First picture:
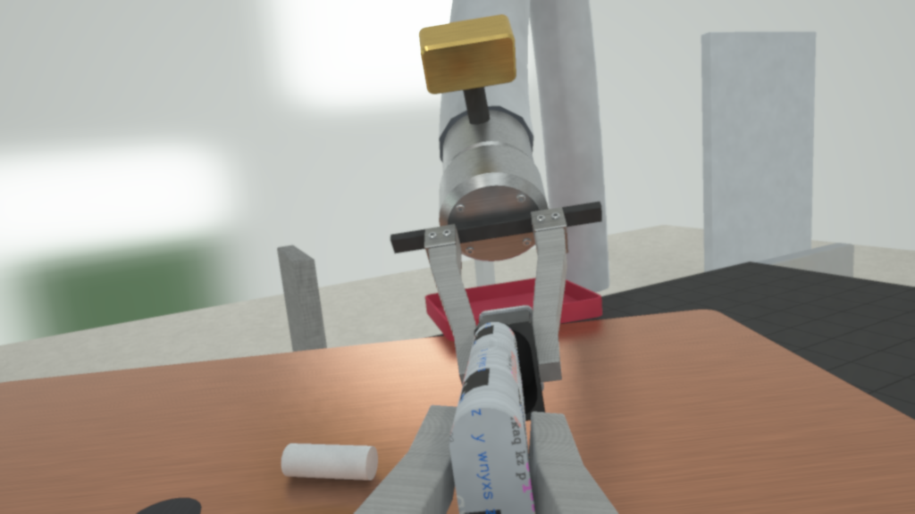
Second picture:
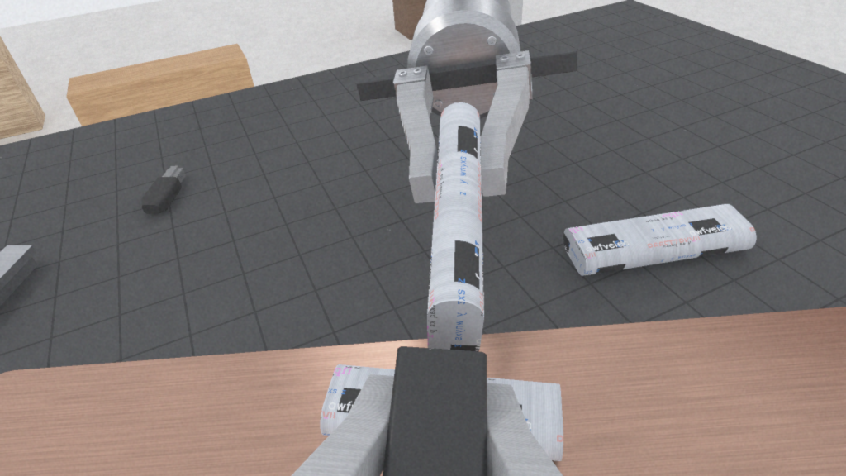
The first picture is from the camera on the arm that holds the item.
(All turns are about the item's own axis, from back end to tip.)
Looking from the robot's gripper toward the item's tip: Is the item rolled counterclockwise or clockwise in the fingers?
Counterclockwise

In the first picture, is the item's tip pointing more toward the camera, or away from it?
Away
